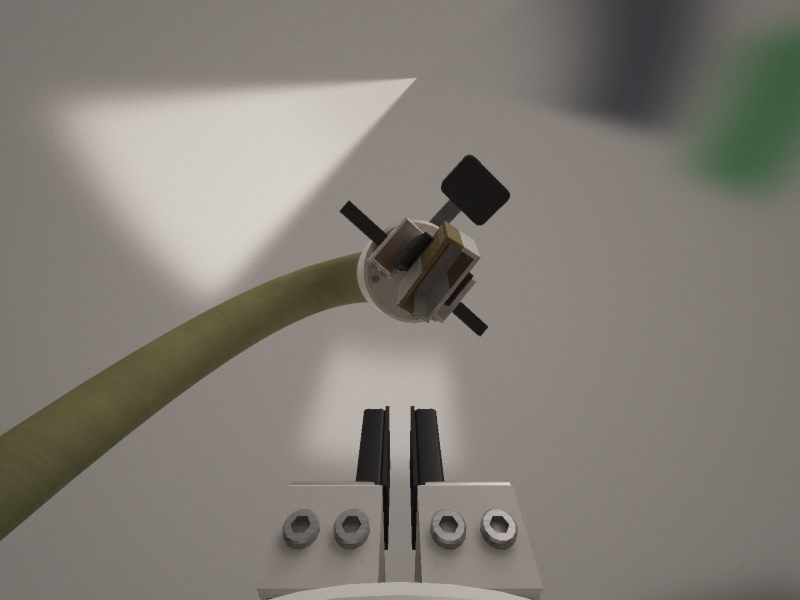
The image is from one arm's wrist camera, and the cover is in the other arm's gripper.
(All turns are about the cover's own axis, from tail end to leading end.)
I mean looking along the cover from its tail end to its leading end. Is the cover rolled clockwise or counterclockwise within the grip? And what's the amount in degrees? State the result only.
9 degrees clockwise
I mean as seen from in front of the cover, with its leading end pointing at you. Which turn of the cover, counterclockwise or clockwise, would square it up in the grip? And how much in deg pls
9 degrees clockwise
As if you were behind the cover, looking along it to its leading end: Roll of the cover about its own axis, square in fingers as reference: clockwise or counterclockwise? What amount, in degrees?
9 degrees clockwise
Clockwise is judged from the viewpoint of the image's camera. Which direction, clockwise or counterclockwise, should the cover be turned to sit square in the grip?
Clockwise
